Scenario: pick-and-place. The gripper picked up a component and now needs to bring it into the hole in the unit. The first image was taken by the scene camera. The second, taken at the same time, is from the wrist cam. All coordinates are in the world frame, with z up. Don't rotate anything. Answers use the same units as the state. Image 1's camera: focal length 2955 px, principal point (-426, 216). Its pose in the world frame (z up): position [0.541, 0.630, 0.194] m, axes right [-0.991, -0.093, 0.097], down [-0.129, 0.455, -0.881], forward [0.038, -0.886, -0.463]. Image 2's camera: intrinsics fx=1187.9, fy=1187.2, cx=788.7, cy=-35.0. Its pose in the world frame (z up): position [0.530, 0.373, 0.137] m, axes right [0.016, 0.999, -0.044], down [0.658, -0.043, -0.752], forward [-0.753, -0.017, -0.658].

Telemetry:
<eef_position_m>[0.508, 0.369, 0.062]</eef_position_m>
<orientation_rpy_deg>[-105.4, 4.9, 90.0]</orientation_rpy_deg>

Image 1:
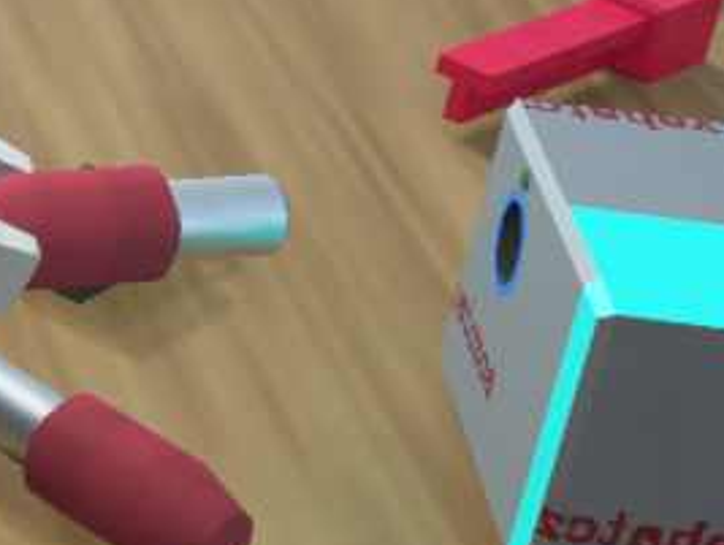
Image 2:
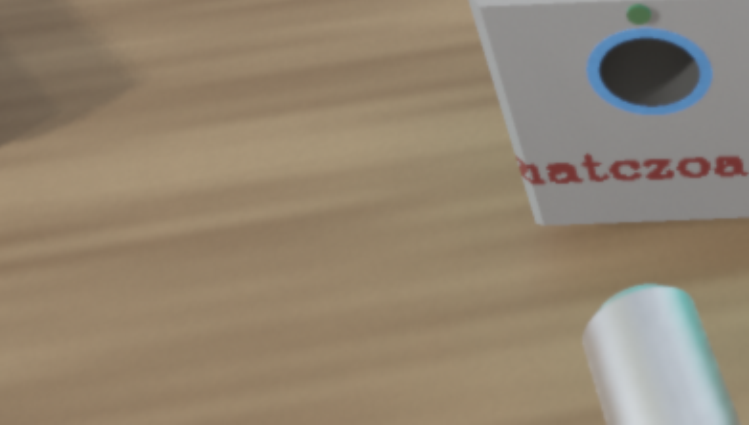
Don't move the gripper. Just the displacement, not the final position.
[0.000, 0.000, 0.000]
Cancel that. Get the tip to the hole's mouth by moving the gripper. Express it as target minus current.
[-0.024, -0.001, 0.000]
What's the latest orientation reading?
[-105.4, 4.9, 90.0]
